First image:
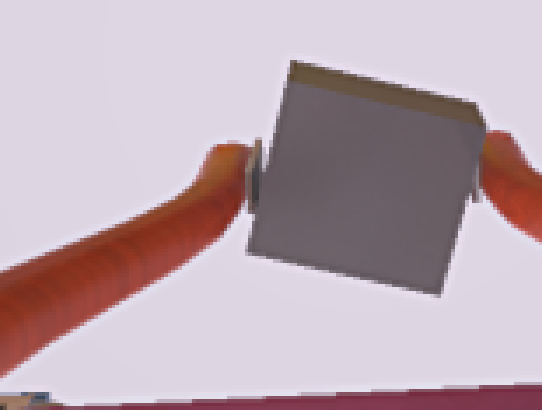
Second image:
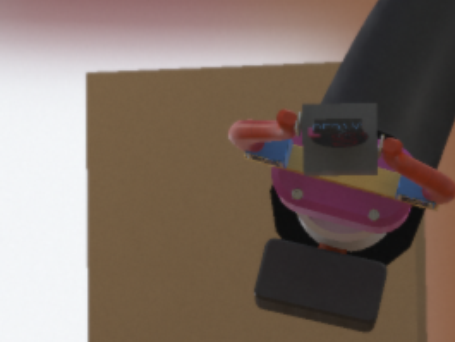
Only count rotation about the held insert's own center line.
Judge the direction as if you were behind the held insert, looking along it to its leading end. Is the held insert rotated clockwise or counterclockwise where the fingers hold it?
Clockwise
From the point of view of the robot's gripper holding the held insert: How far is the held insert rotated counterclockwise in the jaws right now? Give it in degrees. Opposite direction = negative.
-16.3
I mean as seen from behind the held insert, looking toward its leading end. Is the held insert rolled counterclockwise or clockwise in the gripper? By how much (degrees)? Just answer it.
Clockwise, 16.3°
